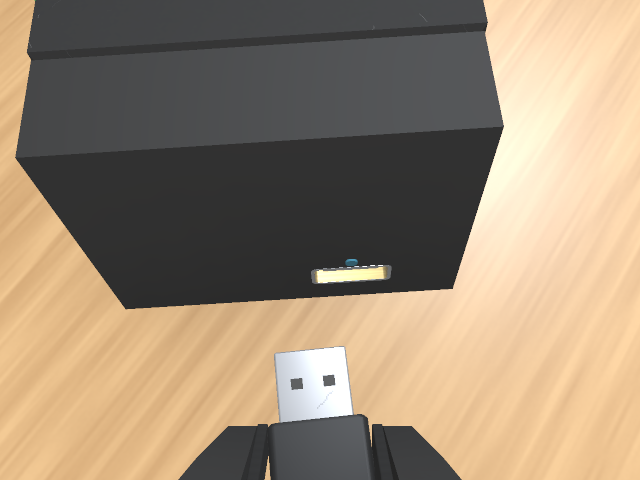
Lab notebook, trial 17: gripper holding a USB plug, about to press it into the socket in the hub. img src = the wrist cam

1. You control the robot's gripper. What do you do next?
Swing the USB plug's tail end 3 degrees to the left, pivoting on its leading end. Turn it 2 degrees anticlockwise, as seen from its tail end. Move the USB plug 7.9 mm to the right and 3.4 mm toward the viewer. Then slide it straight in.
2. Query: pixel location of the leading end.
(309, 352)
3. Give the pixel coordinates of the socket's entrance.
(351, 274)
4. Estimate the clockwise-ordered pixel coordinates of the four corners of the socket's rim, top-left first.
(314, 270), (388, 266), (386, 278), (315, 282)
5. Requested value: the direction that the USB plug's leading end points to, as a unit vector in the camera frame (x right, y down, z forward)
[-0.11, -0.89, 0.44]
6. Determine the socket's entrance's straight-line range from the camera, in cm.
12.7 cm
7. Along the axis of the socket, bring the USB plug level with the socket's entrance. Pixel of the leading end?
(306, 285)
